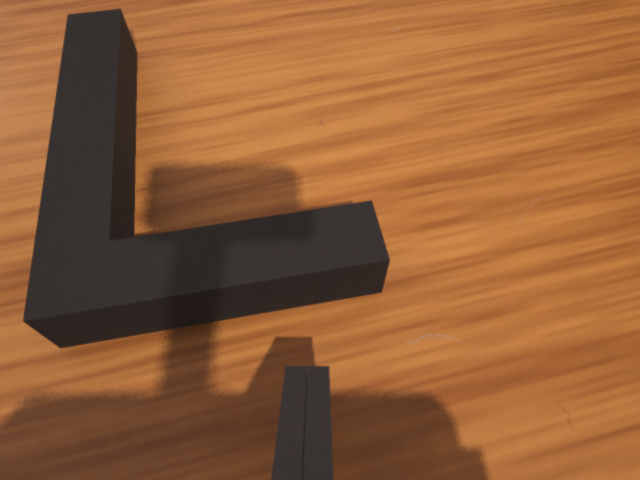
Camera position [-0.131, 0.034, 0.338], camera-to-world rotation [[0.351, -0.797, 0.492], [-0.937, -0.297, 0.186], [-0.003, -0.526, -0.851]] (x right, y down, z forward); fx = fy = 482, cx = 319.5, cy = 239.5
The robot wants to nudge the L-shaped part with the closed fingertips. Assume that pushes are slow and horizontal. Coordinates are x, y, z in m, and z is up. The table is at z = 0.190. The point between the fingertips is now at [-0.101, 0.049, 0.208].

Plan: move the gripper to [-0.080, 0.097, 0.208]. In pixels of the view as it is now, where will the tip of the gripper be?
[187, 271]

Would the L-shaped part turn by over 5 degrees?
No.
